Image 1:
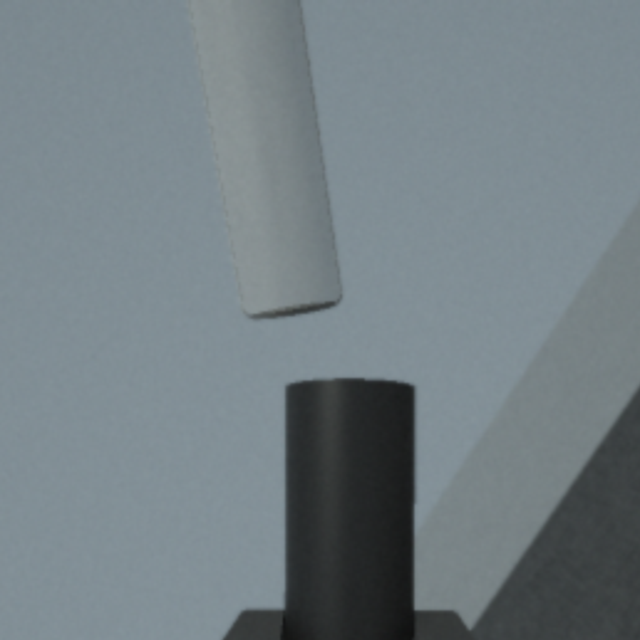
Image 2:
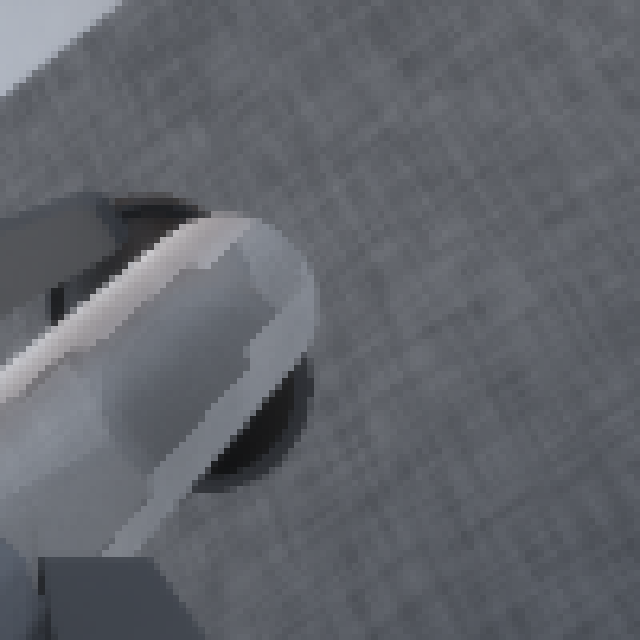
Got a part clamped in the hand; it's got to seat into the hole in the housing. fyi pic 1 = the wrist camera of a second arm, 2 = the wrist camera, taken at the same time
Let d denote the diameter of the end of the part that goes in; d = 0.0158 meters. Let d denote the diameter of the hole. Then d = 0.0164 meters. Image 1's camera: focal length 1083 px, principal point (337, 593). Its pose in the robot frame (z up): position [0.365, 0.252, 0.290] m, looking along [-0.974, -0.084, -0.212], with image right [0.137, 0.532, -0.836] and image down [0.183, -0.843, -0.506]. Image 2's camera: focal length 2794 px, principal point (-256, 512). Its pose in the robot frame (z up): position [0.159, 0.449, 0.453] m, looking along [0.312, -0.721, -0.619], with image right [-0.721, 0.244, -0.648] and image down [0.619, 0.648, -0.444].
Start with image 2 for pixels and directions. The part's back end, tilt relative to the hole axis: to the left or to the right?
Left
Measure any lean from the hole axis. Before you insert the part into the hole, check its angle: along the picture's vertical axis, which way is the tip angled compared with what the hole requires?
Up
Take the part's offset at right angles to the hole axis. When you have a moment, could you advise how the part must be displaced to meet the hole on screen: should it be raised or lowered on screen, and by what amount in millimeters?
Lowered, 10.7 mm
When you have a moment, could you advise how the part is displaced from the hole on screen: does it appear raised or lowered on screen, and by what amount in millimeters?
Raised, 10.7 mm
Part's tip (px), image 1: (293, 310)
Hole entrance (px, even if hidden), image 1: (350, 387)
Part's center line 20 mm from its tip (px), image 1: (271, 173)
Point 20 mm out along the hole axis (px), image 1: (351, 251)
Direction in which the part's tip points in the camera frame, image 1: [0.15, 0.92, 0.36]
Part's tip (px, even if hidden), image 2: (229, 301)
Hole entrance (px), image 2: (207, 391)
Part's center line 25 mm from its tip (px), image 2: (162, 367)
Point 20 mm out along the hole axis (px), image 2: (236, 438)
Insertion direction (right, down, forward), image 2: [0.03, -0.24, 0.97]
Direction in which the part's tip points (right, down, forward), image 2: [0.37, -0.28, 0.89]
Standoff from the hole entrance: 12.6 mm
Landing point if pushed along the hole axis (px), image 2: (211, 278)
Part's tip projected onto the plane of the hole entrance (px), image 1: (293, 392)
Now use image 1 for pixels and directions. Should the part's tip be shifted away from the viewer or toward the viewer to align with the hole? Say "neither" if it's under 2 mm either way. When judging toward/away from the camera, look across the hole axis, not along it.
Toward
